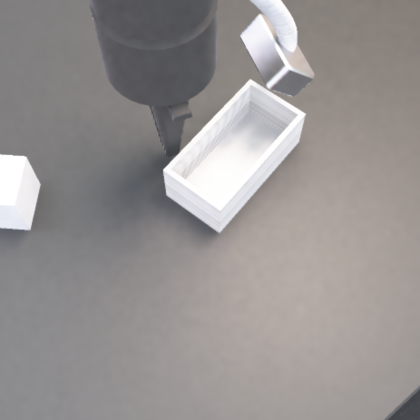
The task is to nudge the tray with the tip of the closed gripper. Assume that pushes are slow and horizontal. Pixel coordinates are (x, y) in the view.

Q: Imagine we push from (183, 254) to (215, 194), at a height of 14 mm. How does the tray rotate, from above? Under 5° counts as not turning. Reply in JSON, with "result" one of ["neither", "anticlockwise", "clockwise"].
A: {"result": "neither"}
